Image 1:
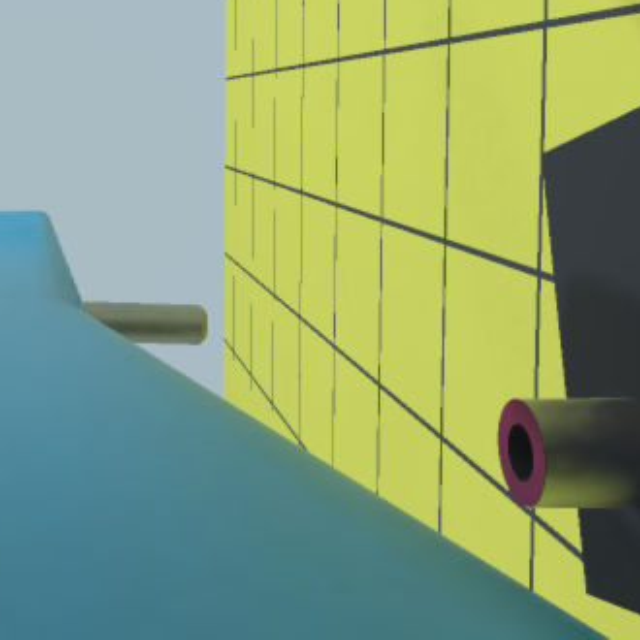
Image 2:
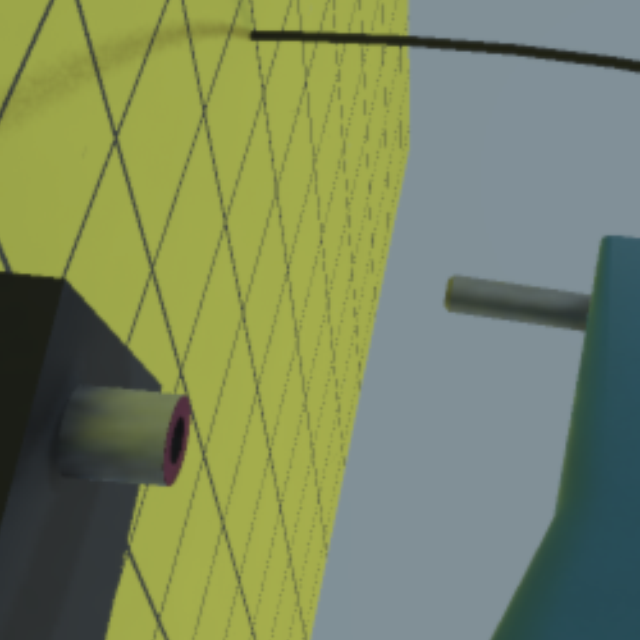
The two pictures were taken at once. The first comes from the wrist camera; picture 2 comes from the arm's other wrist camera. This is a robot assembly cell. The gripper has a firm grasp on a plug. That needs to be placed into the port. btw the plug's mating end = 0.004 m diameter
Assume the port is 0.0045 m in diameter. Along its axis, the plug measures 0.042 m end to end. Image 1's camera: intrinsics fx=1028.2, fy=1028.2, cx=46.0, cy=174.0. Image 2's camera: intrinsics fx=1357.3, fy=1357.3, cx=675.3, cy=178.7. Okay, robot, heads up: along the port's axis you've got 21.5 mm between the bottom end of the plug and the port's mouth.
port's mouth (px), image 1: [520, 452]
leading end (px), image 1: [205, 325]
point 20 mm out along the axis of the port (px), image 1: [266, 453]
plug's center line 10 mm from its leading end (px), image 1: [105, 321]
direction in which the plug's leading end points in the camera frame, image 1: [1.00, 0.03, 0.01]
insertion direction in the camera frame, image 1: [1.00, -0.01, -0.01]
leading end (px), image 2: [446, 292]
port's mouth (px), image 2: [176, 440]
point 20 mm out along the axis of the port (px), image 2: [396, 461]
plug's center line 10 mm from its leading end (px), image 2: [539, 306]
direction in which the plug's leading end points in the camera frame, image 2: [-0.98, -0.15, -0.12]
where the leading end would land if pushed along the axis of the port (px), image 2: [240, 270]
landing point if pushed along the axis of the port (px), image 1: [420, 324]

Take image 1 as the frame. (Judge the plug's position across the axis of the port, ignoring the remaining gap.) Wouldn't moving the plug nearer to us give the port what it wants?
Yes

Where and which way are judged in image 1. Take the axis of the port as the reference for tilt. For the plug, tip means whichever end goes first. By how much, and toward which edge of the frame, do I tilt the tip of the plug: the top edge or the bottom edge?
2° toward the top edge

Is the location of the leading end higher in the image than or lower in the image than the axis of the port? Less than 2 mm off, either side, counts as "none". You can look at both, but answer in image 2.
higher

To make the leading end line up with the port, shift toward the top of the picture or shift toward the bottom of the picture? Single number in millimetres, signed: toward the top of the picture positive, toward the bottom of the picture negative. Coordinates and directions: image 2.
-17.0
